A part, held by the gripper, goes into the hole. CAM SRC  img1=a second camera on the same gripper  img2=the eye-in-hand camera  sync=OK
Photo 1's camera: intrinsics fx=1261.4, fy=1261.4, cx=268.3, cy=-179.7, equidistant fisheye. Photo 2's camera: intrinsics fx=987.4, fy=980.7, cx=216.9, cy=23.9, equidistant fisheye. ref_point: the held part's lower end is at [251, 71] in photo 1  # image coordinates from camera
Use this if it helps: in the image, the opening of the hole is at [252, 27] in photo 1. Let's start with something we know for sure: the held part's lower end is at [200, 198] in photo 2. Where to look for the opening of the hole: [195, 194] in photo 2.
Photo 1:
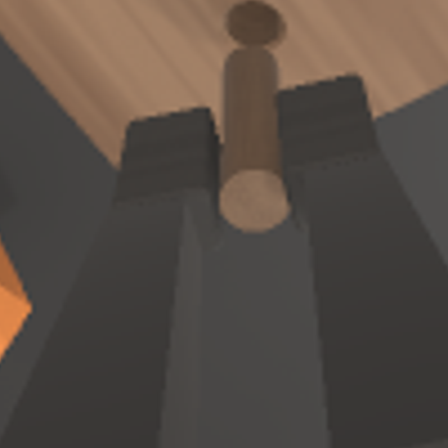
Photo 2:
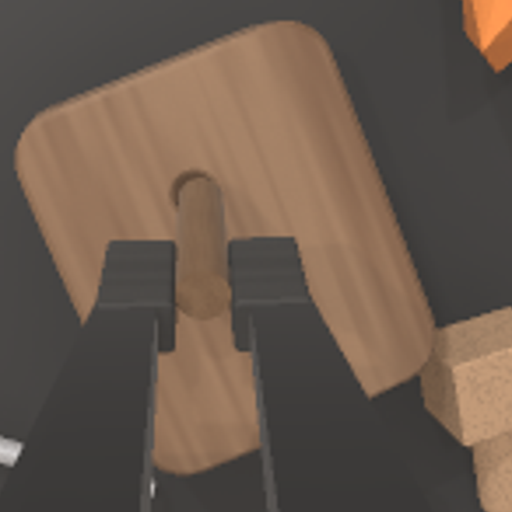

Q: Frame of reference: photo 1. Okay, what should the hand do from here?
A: Swing the part's rear end 3° left and 14° away from the camera, pivoting on its leading end. Shift the part 0.6 mm towards the camera. Then slide it straight in.
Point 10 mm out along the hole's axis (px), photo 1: [247, 68]
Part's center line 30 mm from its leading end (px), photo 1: [254, 171]
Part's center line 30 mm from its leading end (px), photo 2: [202, 273]
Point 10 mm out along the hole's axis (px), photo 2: [202, 203]
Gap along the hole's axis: 9.7 mm
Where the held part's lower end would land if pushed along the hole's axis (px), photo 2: [193, 190]
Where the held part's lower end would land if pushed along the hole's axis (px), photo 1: [255, 31]

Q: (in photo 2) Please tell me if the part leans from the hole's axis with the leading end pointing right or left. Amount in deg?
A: Right, 7°
